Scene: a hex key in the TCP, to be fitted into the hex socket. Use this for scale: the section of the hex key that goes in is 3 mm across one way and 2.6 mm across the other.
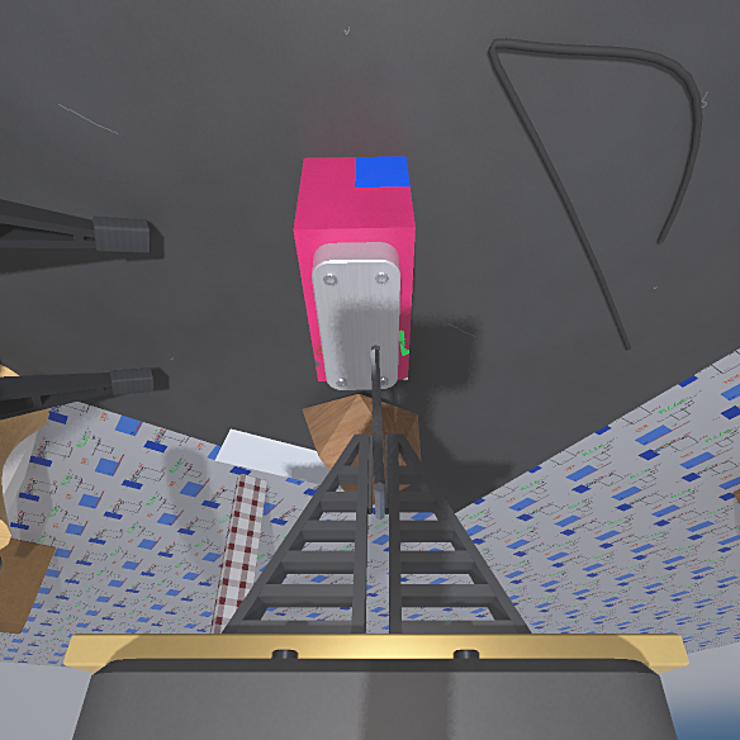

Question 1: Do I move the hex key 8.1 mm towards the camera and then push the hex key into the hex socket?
Not yet. That move goes the wrong way. Tilt the hex key's rear end 4° towards the camera, pivoting on its tip. Shift the hex key 8.1 mm away from the camera. Then slide it straight in.
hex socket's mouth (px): (375, 348)
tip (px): (374, 351)
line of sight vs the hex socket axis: 45°
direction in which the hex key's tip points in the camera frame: [-0.04, -0.82, 0.57]
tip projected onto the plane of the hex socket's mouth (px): (374, 330)
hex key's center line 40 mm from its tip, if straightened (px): (378, 458)
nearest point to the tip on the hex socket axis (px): (376, 369)
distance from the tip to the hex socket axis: 8.2 mm
